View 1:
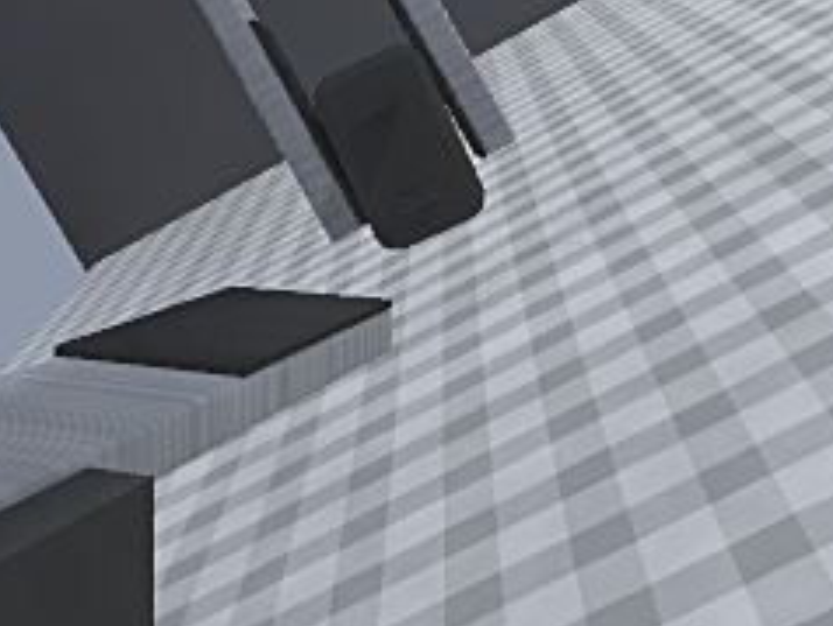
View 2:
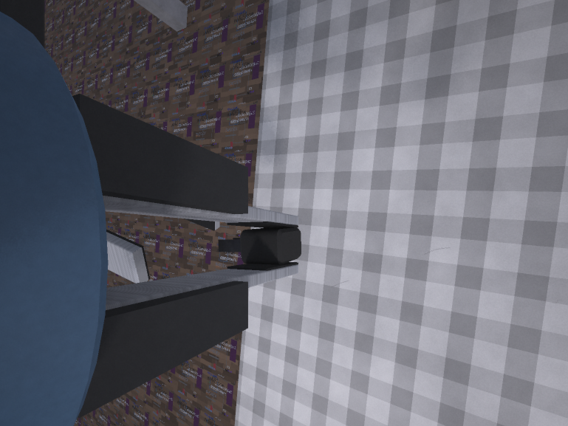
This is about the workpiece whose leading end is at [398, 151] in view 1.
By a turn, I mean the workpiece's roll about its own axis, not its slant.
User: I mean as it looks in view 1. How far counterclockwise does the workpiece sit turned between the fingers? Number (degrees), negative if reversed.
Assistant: -5
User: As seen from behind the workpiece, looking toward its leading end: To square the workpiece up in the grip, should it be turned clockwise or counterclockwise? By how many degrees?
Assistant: clockwise, 5 degrees
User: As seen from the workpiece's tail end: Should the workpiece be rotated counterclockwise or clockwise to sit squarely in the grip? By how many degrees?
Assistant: clockwise, 5 degrees
